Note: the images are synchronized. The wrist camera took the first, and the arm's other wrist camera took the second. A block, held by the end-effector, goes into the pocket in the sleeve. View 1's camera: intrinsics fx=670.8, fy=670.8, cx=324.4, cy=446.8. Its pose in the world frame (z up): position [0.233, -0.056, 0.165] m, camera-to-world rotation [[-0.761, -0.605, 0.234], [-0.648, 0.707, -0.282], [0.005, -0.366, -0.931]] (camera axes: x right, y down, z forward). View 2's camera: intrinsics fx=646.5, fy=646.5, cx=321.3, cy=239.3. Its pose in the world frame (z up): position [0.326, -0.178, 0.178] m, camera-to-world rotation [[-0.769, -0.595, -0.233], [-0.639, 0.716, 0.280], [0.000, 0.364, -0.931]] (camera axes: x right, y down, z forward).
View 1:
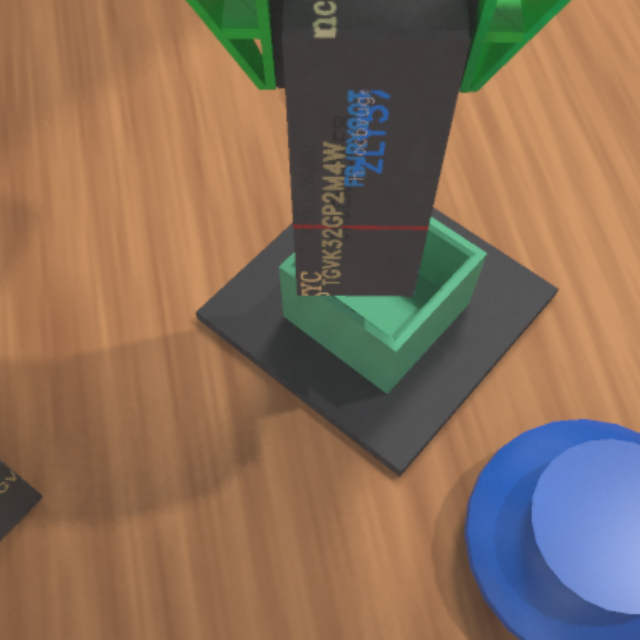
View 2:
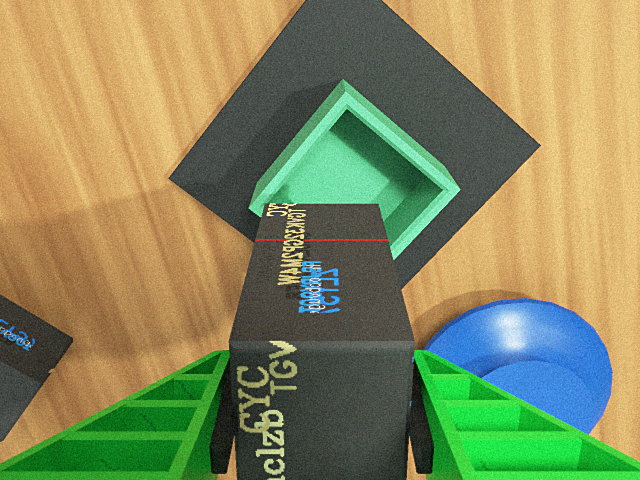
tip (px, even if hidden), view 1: (354, 250)
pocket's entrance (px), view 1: (383, 260)
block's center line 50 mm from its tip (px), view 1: (369, 43)
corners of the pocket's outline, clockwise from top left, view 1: (295, 265), (374, 190), (471, 254), (394, 336)
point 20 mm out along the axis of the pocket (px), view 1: (391, 203)
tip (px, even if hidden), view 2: (321, 254)
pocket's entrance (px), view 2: (354, 199)
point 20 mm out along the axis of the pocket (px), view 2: (358, 227)
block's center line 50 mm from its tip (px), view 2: (321, 377)
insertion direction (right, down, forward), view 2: [0.00, -0.36, 0.93]
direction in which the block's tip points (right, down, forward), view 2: [0.00, -0.36, 0.93]
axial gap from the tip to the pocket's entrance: 14.8 mm
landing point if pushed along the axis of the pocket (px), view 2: (321, 232)
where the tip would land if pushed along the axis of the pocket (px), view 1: (351, 289)
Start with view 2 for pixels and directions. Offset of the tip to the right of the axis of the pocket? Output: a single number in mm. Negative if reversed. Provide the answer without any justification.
-8.6
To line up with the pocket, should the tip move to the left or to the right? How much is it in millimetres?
right, 8.6 mm
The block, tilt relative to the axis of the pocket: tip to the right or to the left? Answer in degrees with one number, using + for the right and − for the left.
0.0
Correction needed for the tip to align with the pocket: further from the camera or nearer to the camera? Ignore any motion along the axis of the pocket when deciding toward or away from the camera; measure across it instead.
nearer
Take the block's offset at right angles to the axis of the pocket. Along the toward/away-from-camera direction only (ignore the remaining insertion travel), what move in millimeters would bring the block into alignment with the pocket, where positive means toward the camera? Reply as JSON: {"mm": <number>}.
{"mm": 8.1}
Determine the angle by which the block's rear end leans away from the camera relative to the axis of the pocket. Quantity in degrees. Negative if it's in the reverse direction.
-0.1
